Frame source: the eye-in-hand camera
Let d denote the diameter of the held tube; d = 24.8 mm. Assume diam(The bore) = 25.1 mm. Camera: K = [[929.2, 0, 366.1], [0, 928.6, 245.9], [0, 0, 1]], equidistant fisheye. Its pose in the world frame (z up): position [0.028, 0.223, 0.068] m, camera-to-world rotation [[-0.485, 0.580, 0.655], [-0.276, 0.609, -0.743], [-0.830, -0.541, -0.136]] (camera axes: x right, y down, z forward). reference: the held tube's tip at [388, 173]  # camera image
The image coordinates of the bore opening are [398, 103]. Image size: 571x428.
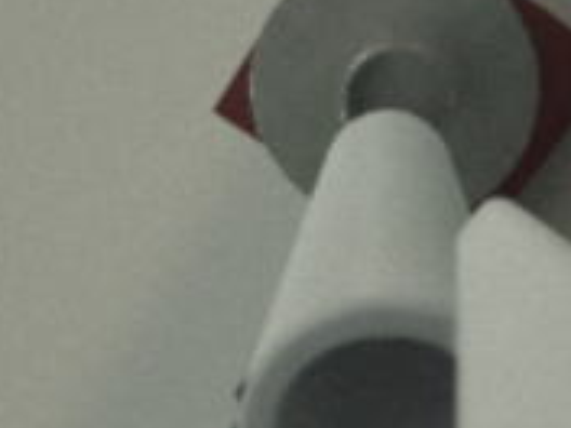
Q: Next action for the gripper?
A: Swing the held tube's rear end 4° left and 6° down in the image, pivoting on its tip. Shift the held tube 0.9 mm left and 3.5 mm up in the image. Then guide it straight in.
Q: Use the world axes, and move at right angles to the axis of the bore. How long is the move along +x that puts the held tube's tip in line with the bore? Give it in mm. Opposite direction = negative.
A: -2.3
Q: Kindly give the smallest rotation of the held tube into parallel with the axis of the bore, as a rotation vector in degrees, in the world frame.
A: [0, 0, -8]
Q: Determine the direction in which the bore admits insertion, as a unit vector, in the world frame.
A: [0.34, -0.94, 0.00]
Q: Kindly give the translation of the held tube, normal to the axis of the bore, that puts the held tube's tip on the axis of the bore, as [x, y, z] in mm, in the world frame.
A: [-2.3, -0.8, 2.7]
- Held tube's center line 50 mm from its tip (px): [388, 240]
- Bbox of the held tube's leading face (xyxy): [325, 110, 451, 234]
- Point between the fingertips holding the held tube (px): [391, 363]
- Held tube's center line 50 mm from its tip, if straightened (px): [363, 276]
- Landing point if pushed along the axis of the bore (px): [401, 117]
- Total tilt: 8°
